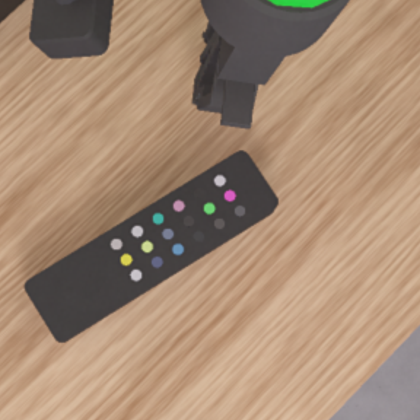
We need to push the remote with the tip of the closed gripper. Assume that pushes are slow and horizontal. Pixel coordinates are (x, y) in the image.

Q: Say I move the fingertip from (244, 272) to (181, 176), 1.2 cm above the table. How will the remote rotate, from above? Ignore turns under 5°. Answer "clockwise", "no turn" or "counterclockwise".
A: counterclockwise
